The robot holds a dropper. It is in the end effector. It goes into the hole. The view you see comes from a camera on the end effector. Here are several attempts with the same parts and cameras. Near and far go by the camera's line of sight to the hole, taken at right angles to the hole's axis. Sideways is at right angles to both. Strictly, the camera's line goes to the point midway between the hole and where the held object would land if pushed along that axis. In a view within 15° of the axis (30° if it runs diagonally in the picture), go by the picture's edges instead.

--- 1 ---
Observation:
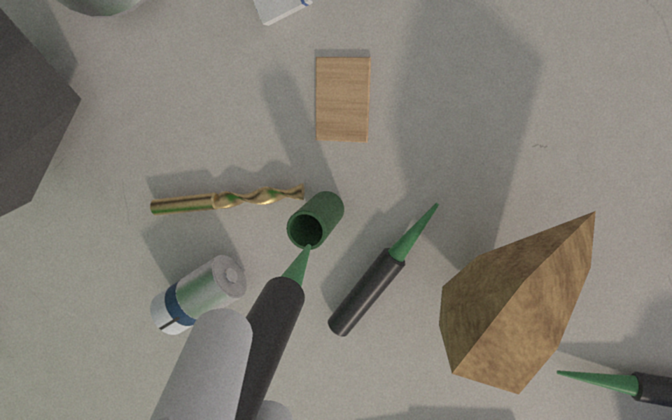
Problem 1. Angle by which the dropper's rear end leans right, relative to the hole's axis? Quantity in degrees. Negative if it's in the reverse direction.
4
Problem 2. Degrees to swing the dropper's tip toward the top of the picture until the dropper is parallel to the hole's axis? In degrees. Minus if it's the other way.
-5
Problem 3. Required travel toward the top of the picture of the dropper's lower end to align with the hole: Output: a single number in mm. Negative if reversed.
-3.1
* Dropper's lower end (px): (308, 246)
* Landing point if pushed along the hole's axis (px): (326, 225)
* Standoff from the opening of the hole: 25.5 mm

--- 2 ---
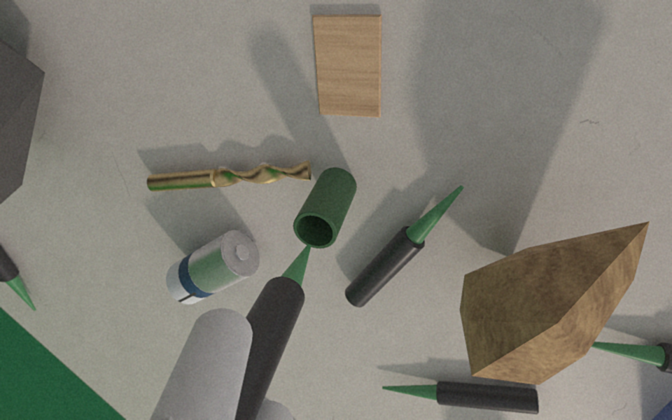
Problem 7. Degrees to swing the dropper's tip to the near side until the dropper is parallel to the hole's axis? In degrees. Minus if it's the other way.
14
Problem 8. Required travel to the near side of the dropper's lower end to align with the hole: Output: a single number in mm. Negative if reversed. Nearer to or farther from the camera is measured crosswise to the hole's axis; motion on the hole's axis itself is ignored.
-1.3
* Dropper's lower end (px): (308, 246)
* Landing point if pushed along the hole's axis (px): (317, 229)
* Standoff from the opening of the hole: 10.8 mm

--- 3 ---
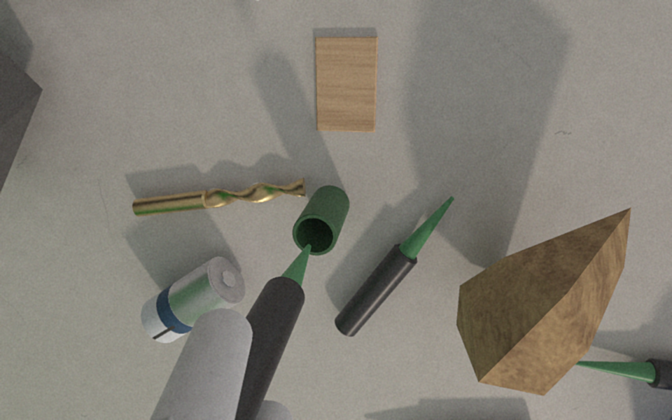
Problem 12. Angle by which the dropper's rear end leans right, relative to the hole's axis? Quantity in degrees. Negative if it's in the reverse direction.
0
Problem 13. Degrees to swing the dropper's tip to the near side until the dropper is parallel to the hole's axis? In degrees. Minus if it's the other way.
0
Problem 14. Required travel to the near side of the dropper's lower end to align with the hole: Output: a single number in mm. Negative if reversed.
0.0
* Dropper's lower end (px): (308, 246)
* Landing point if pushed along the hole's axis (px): (314, 235)
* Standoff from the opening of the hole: 10.0 mm

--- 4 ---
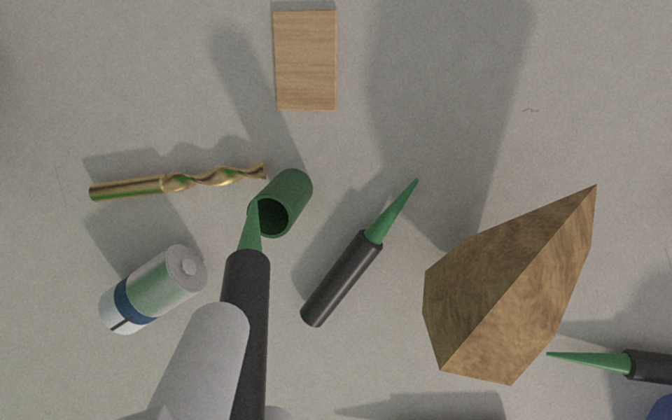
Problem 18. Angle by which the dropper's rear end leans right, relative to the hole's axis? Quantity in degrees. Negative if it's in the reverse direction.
15
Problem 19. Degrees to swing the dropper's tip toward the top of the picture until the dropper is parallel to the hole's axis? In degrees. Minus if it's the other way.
-15
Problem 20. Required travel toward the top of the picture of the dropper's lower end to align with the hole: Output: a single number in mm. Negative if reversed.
-8.8
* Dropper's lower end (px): (254, 200)
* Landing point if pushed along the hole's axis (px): (260, 194)
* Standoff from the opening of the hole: 6.8 mm

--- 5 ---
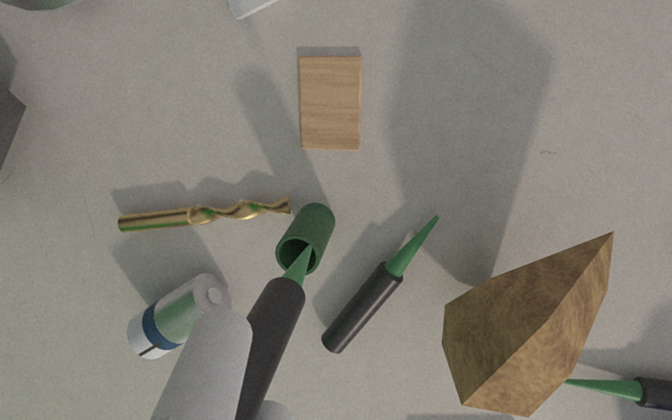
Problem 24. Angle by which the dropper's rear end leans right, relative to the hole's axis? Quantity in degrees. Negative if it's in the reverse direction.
0
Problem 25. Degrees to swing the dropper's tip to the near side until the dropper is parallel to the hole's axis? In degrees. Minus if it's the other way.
0
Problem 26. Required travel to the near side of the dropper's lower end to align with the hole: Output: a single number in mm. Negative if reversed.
-8.9
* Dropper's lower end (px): (309, 247)
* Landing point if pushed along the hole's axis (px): (312, 241)
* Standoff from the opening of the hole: 4.8 mm

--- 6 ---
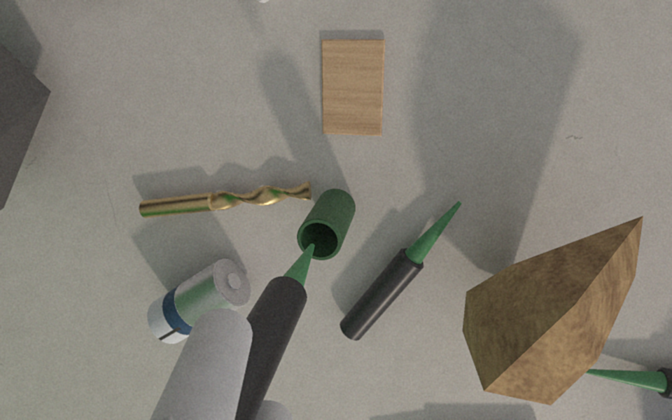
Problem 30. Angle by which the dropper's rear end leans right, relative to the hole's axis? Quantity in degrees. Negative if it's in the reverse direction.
0
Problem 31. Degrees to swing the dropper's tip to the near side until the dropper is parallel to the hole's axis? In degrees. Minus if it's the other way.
0
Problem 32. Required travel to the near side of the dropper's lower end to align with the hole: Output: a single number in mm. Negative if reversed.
-1.3
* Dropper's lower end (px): (312, 245)
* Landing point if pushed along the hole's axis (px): (317, 236)
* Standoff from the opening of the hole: 8.5 mm

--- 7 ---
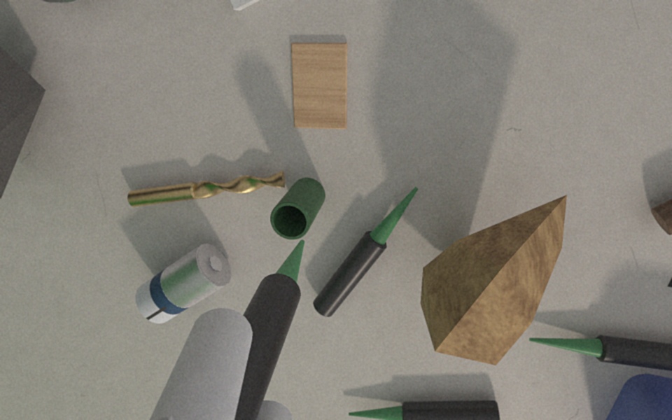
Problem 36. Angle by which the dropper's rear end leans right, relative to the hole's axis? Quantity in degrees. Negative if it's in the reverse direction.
2
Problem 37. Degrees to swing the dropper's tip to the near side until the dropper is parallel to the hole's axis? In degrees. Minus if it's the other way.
0
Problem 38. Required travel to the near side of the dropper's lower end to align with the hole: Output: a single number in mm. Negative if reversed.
-10.4
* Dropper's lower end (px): (302, 241)
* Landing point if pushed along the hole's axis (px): (317, 213)
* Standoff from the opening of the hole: 28.5 mm

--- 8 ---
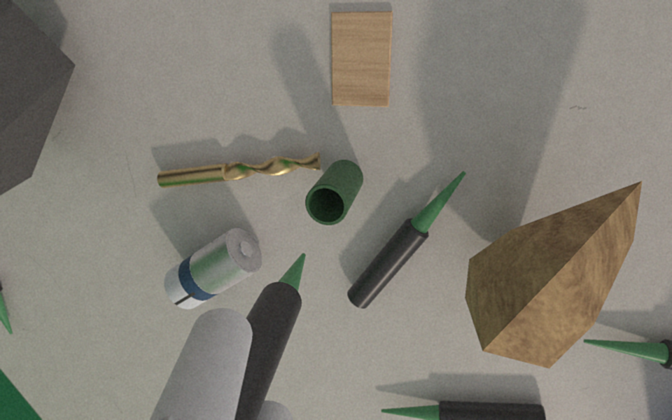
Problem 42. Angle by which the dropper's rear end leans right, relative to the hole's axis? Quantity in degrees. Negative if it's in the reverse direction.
5
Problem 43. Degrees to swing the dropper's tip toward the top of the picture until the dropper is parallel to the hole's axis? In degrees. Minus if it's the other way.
4
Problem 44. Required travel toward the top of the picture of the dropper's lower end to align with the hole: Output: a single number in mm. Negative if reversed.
12.3
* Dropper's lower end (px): (303, 255)
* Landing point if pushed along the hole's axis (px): (318, 231)
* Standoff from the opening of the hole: 21.7 mm
